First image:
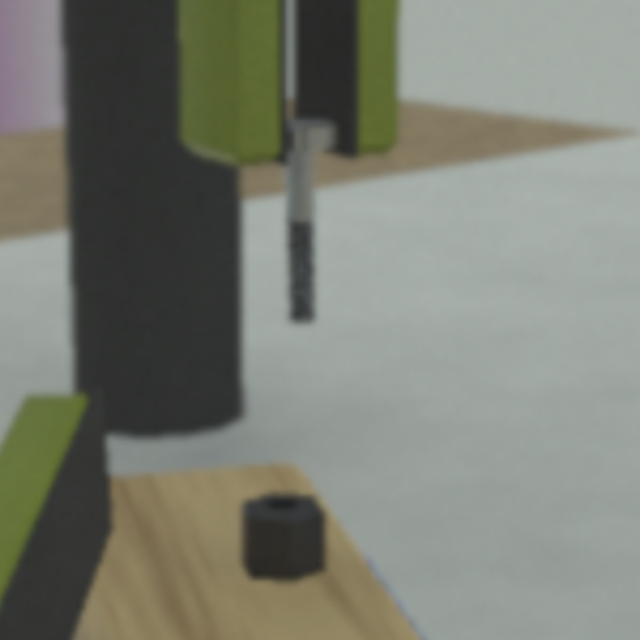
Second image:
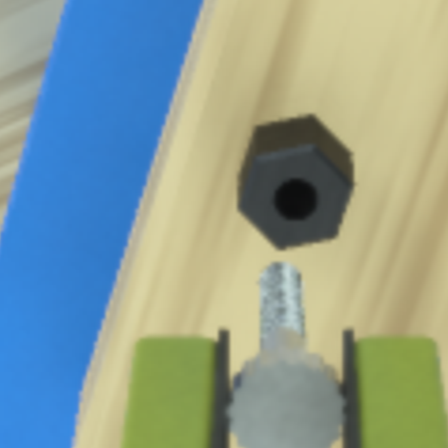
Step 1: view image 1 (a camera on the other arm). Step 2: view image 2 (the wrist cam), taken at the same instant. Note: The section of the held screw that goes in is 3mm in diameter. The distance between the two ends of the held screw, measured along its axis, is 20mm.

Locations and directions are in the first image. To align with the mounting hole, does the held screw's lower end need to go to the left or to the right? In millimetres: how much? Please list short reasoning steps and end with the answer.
Tip at (302, 320), mounting hole at (282, 504)
Gap along the axis ≈ 19.8 mm
Pushed straight in, it lands at (303, 507)
Its miss has a component of 20.9 px to the right
Scale that way ≈ 9.76 px/mm
Offset = 20.9 / 9.76 = 2.1 mm
Answer: left, 2.1 mm

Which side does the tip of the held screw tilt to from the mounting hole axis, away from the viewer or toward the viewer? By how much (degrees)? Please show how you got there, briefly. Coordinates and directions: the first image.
If it were straight, the held screw would be seen about 76° from end-on
It's seen about 75° from end-on
Its back end leans 76 - 75 = 1° toward the viewer, so its tip points away from the viewer
Answer: away, 1°

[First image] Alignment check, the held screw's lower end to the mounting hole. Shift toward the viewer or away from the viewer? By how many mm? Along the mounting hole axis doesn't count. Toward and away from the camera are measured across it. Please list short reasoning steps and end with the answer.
The first image: tip at (302, 320), mounting hole at (282, 504)
The second image: tip at (280, 280), mounting hole at (296, 199)
Let g be the gap along the axis, d the offset away from the first image's camera, and s the offset to the right in the first image
s ≈ 2.1 mm
In the first image it looks 18.3 mm out along the axis: 0.94 g + 0.33 d = 18.3
In the second image it looks 5.4 mm out along the axis: 0.37 g + 0.8 d - 0.48 s = 5.4
Solving: g = 19.9 mm, d = -1.2 mm
Answer: away, 1.2 mm
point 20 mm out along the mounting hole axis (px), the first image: (280, 316)
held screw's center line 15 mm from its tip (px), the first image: (299, 173)
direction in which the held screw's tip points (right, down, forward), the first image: [-0.01, 0.97, 0.25]
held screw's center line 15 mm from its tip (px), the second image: (285, 379)
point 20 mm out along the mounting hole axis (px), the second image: (298, 310)
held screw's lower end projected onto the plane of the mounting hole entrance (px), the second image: (279, 173)

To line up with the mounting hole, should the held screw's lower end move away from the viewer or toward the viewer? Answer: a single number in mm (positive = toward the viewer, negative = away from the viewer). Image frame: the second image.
-2.1

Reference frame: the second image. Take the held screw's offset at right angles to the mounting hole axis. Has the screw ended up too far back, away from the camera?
No
